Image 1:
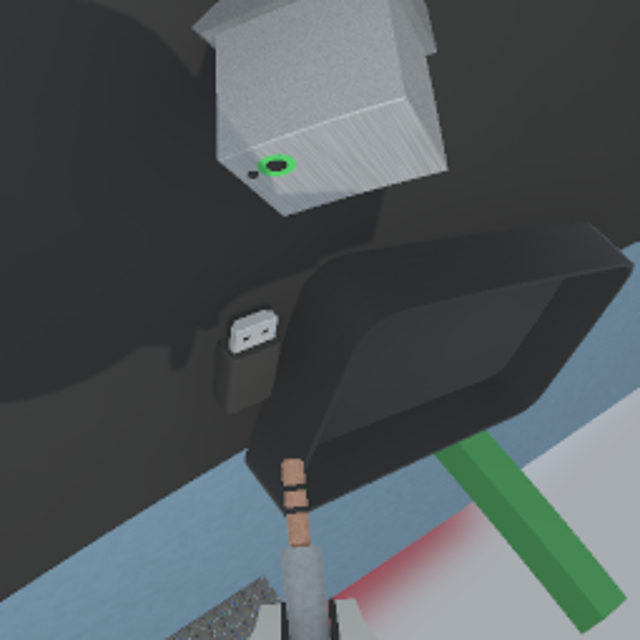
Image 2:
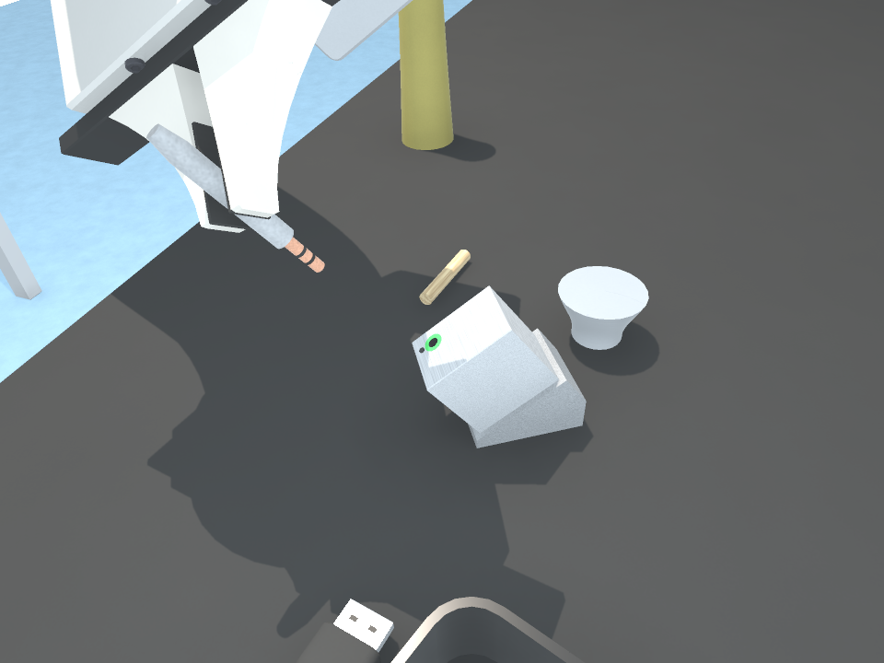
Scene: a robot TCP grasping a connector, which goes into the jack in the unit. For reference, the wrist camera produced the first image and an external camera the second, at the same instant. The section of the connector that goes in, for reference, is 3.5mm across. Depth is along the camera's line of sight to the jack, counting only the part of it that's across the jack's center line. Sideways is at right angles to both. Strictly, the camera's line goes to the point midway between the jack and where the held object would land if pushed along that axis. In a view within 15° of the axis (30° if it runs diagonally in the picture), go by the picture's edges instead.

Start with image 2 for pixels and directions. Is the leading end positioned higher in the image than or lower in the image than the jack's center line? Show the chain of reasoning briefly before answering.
Leading end at [321, 268], jack at [433, 342]
Gap along the axis ≈ 50.8 mm
Pushed straight in, it lands at [427, 359]
Its miss has a component of 16.5 px down in the image
Scale that way ≈ 3.03 px/mm
Offset = 16.5 / 3.03 = 5.4 mm
Answer: Lower
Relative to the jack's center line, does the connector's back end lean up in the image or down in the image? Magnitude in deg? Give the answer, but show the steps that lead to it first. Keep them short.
Leading end at [321, 268]
50 mm back along its center line: [171, 146]
If it were straight, that would be at [173, 141]
The difference has a component of 4.6 px down in the image
At about 4.32 px/mm, that's 4.6 / 4.32 = 1.1 mm
Its back end leans asin(1.1 / 50) = 1° that way, so its leading end points up in the image
Answer: 1 degree down
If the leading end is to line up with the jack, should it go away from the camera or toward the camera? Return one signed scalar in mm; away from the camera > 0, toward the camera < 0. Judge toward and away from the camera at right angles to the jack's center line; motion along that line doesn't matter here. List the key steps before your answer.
Image 2: leading end at [321, 268], jack at [433, 342]
Image 1: leading end at [292, 459], jack at [276, 165]
Let g be the gap along the axis, d the offset away from image 2's camera, and s the offset downward in image 2
s ≈ 5.4 mm
In image 2 it looks 37.3 mm out along the axis: 0.78 g + 0.63 d - 0.01 s = 37.3
In image 1 it looks 45.5 mm out along the axis: 0.82 g - 0.4 d + 0.41 s = 45.5
Solving: g = 50.9 mm, d = -3.8 mm
Answer: 3.8
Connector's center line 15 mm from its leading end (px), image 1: [301, 553]
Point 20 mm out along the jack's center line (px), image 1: [283, 265]
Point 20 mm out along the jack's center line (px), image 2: [396, 309]
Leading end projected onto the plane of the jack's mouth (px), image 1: [271, 185]
